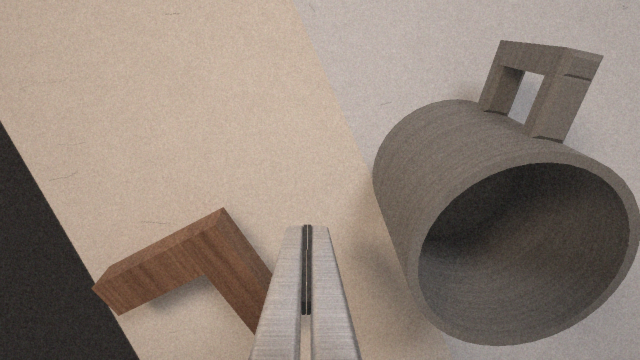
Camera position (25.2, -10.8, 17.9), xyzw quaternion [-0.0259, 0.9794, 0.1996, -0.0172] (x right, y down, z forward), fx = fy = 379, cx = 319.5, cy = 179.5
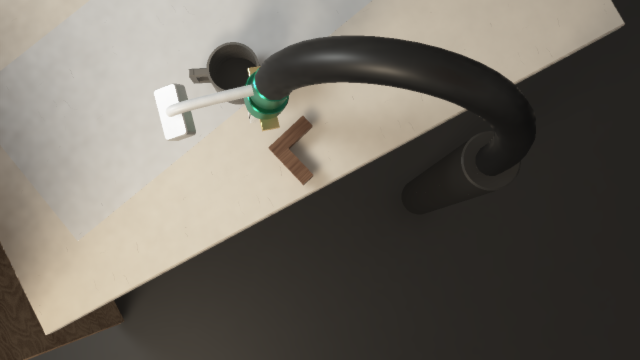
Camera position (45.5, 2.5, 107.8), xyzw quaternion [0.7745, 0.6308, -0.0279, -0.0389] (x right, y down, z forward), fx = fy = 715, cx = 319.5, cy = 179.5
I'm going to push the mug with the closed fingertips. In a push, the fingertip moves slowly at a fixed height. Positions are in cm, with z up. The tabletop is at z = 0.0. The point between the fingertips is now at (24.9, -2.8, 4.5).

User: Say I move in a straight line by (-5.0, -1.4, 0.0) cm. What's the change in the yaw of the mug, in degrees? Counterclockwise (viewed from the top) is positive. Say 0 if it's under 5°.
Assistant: 0

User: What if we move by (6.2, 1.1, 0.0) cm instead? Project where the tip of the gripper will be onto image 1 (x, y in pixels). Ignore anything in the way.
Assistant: (154, 247)

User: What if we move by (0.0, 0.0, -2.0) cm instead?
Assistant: (307, 207)

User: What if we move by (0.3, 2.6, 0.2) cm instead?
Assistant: (297, 285)
